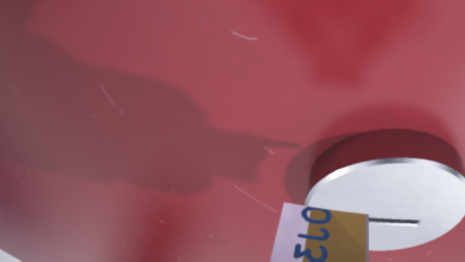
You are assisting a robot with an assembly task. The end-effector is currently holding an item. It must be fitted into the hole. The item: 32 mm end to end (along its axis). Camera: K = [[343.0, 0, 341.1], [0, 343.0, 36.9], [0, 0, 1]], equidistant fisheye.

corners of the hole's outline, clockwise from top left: [354, 217], [419, 220], [416, 225], [353, 221]
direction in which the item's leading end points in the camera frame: [0.05, -0.37, 0.93]

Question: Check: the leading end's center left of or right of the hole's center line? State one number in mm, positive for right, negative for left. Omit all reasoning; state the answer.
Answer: -19.7
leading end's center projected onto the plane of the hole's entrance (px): [329, 167]
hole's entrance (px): [386, 221]
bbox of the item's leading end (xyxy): [284, 201, 368, 218]

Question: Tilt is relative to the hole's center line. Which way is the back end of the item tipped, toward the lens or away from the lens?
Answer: Toward the lens

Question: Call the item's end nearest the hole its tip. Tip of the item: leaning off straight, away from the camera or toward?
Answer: Away
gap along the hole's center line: 16.6 mm
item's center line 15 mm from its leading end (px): [321, 254]

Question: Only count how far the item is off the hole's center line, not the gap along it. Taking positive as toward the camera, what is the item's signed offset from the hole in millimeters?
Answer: +33.8 mm

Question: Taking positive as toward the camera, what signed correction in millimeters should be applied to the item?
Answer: -33.8 mm
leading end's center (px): [326, 210]
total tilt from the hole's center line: 6°
